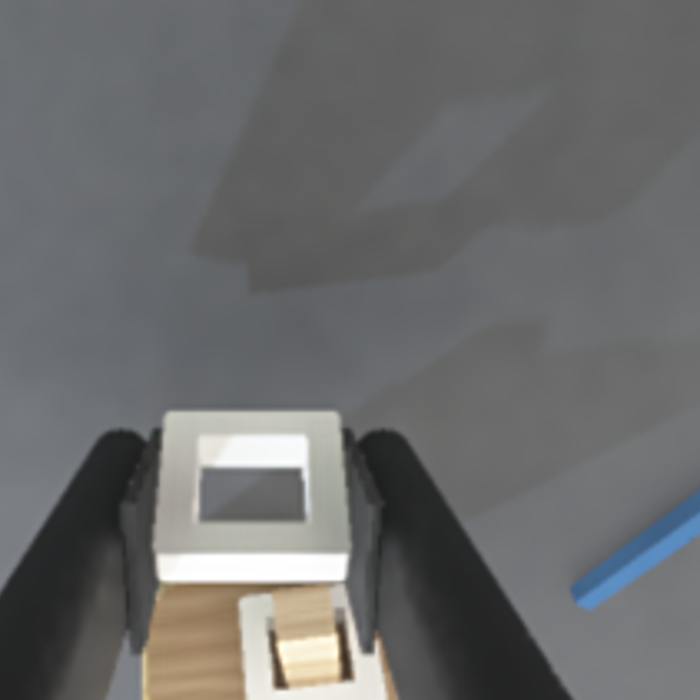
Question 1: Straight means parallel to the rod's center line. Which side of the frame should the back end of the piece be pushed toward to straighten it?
Left

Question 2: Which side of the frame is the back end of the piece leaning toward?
Right

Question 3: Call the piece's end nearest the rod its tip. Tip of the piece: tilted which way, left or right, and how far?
7.8° to the left

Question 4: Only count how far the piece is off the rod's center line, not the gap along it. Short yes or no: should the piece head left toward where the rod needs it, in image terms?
No

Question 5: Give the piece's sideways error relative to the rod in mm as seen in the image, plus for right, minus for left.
-5.6 mm

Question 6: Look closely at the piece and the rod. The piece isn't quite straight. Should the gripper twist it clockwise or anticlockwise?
anticlockwise

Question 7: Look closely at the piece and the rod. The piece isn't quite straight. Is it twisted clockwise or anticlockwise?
clockwise

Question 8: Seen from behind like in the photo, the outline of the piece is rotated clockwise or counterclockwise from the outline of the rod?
clockwise

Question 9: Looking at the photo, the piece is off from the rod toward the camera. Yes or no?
No

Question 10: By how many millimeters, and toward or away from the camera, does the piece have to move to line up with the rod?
1.9 mm toward the camera.

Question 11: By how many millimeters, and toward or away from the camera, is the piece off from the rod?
1.9 mm away from the camera.
